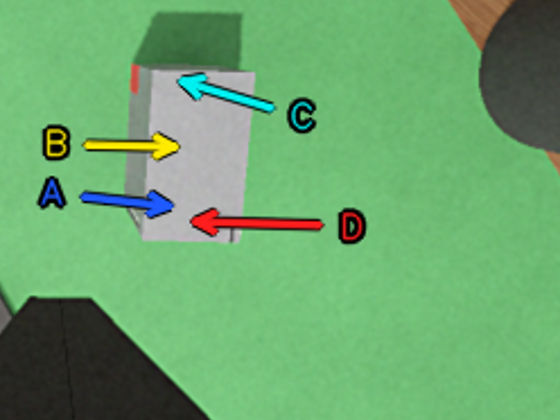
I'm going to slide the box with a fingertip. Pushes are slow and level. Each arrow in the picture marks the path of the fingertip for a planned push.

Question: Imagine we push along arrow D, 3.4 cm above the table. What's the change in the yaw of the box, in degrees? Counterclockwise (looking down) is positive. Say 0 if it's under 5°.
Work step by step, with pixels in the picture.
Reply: The push goes from (318, 225) to (196, 221).
In the picture, it goes mostly left.
The center of mass is at (181, 146).
The push's line passes below the center of mass.
Pushing left, below the center of mass, turns it clockwise.
Answer: -26
